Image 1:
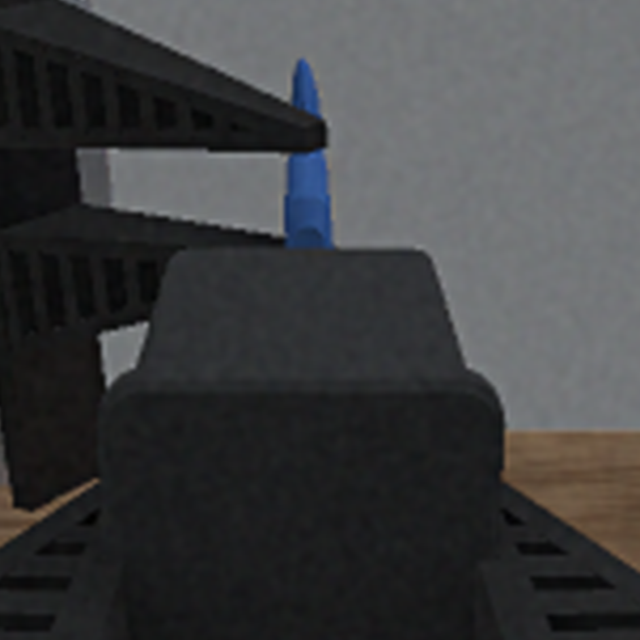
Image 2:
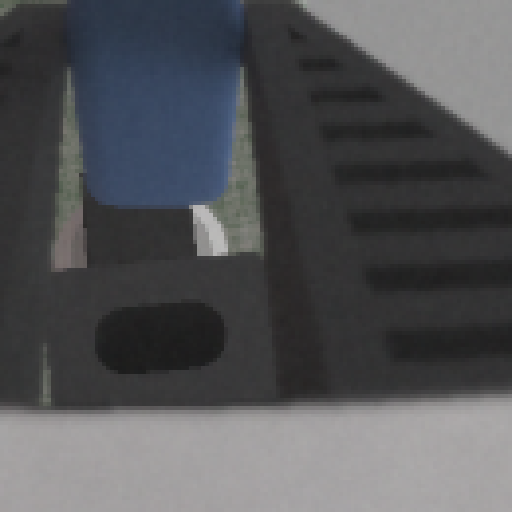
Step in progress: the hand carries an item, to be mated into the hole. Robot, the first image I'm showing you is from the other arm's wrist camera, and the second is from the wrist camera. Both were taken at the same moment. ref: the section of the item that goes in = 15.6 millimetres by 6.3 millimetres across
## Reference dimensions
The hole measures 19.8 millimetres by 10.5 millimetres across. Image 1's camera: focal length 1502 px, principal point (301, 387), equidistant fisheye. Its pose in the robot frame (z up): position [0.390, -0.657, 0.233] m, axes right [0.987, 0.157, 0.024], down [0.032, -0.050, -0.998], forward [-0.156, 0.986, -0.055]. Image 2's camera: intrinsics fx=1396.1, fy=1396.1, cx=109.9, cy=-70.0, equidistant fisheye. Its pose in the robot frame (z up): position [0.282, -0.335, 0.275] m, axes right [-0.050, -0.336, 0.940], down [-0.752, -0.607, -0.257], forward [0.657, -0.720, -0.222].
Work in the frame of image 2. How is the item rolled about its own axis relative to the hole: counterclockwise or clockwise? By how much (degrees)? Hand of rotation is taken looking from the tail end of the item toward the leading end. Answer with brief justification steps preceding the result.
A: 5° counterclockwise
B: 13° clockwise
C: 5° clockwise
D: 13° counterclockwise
Across its leading end, its midline runs from (115, 191) to (199, 190)
Matched to the hole, that would run from (115, 194) to (199, 187)
So it's rolled about 5° clockwise
=> C
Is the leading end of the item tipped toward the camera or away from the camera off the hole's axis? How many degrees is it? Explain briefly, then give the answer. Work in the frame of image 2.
If it were straight, the item would be seen about 21° from end-on
It's seen about 21° from end-on
Its tail end leans 21 - 21 = 0°
=> 0°
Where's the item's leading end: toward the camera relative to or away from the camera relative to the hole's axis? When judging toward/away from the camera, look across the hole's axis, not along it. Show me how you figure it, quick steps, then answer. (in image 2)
Image 2: leading end at (157, 191), hole at (160, 337)
Image 1: leading end at (310, 261), hole at (301, 421)
Let g be the gap along the axis, d the offset away from image 2's camera, and s the offset to the right in image 2
s ≈ -0.1 mm
In image 2 it looks 16.3 mm out along the axis: 0.26 g + 0.96 d = 16.3
In image 1 it looks 20.9 mm out along the axis: 0.36 g + 0.08 d + 0.93 s = 20.9
Solving: g = 58.0 mm, d = 1.3 mm
=> away
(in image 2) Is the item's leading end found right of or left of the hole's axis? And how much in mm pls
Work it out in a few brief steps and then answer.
Leading end at (157, 191), hole at (160, 337)
Gap along the axis ≈ 57.3 mm
Pushed straight in, it lands at (159, 329)
Its miss has a component of 0.7 px left
Scale that way ≈ 6.77 px/mm
Offset = 0.7 / 6.77 = 0.1 mm
=> 0.1 mm left
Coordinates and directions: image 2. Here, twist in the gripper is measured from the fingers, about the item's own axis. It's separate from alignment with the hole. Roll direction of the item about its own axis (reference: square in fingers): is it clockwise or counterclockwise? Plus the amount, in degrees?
0°
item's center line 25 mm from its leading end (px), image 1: (309, 216)
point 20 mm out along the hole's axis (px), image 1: (301, 353)
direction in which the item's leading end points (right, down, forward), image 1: [0.00, 0.34, -0.94]
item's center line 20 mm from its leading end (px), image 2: (156, 116)
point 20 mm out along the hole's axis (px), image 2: (159, 299)
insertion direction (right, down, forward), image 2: [0.04, 0.53, 0.85]
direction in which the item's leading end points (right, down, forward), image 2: [0.04, 0.53, 0.85]
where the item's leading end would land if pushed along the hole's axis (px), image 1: (314, 421)
